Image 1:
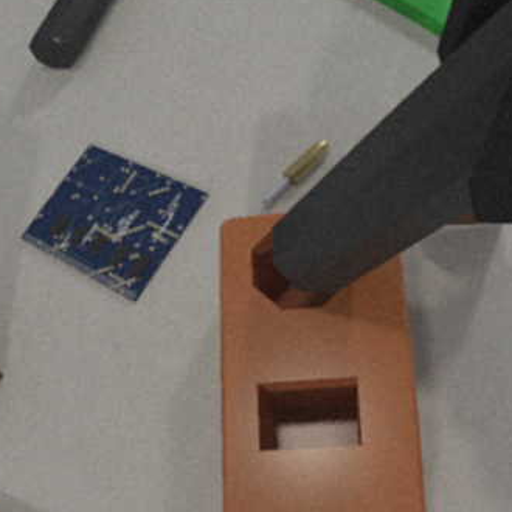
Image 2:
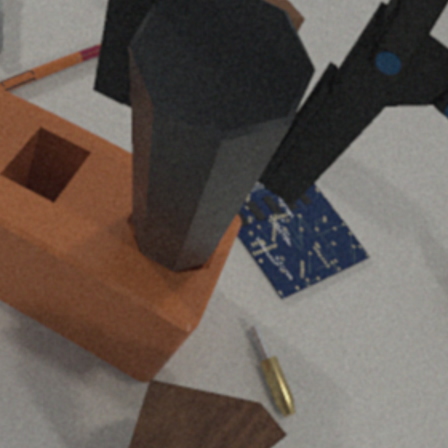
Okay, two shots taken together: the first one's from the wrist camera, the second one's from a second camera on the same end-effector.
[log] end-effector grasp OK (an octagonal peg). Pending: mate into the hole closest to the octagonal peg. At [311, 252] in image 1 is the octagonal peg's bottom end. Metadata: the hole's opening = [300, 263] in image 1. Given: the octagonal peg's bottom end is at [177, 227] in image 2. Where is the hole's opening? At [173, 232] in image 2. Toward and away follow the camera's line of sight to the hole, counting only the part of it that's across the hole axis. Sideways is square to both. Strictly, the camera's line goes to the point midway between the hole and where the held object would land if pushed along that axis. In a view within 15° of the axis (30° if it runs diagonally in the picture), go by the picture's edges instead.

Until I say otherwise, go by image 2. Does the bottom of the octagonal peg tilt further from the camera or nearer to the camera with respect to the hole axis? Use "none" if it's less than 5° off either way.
further
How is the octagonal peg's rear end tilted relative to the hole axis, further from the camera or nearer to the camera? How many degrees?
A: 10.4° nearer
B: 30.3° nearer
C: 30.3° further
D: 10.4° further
B
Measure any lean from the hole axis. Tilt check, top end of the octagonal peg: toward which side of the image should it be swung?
Right
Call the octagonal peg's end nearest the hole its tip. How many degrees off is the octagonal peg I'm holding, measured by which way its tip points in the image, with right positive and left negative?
3.5°
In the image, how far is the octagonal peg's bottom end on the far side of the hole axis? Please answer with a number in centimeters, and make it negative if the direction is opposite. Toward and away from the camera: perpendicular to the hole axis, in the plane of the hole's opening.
-0.49
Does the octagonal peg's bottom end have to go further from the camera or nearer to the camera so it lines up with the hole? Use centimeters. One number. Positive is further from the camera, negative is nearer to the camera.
+0.49
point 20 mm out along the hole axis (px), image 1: [295, 238]
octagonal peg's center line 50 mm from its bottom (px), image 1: [387, 193]
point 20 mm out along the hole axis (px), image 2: [192, 199]
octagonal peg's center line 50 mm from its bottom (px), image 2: [189, 186]
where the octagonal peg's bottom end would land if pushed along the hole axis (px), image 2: [169, 239]
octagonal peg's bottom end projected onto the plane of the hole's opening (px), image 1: [312, 262]
